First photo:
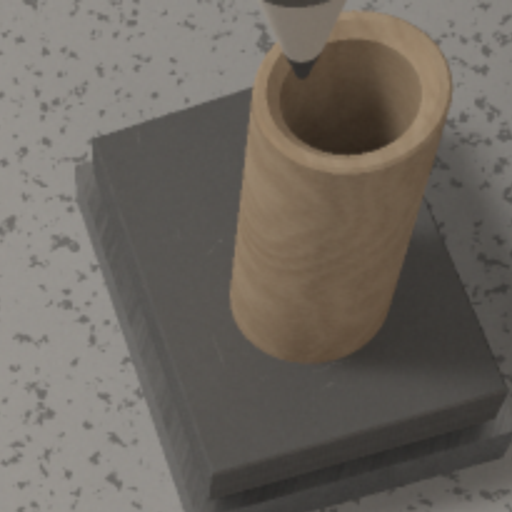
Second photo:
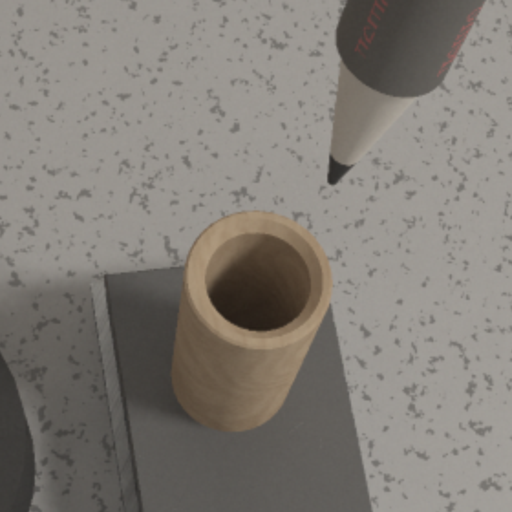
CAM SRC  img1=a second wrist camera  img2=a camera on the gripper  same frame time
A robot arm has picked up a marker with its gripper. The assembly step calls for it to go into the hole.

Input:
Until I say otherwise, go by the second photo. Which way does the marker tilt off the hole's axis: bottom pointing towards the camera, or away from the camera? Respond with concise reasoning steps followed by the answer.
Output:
If it were straight, the marker would be seen about 27° from end-on
It's seen about 37° from end-on
Its top leans 37 - 27 = 10° away from the camera, so its bottom points towards the camera
Answer: Towards
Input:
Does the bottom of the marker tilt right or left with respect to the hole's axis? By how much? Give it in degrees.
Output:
3° left
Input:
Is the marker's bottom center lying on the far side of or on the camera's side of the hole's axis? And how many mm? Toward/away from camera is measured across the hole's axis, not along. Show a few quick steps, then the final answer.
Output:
The second photo: bottom at x=331, y=181, hole at x=259, y=277
The first photo: bottom at x=302, y=73, hole at x=351, y=88
Let g be the gap along the axis, d the offset away from the second photo's camera, and s the offset to the right in the second photo
s ≈ 4.7 mm
In the second photo it looks 13.5 mm out along the axis: 0.37 g + 0.93 d - 0.04 s = 13.5
In the first photo it looks 1.0 mm out along the axis: 0.56 g - 0.83 d - 0.01 s = 1.0
Solving: g = 14.9 mm, d = 8.8 mm
Answer: 8.8 mm to the far side
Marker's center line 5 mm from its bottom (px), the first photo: x=303, y=48
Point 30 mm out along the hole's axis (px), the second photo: x=289, y=175
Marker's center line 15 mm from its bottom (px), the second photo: x=366, y=105
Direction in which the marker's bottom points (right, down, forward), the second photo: [-0.33, 0.41, 0.85]
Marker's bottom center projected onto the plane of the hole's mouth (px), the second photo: x=313, y=230
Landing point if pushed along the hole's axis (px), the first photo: x=288, y=160
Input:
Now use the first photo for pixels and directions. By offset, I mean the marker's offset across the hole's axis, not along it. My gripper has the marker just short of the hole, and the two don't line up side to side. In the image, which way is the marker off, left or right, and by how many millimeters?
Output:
Left, 4.7 mm
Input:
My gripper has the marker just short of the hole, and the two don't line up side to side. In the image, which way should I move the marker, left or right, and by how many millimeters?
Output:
Right, 4.7 mm
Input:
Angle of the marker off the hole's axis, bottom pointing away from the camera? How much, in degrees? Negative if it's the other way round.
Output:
10
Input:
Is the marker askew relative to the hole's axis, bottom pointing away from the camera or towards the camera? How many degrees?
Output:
10° away
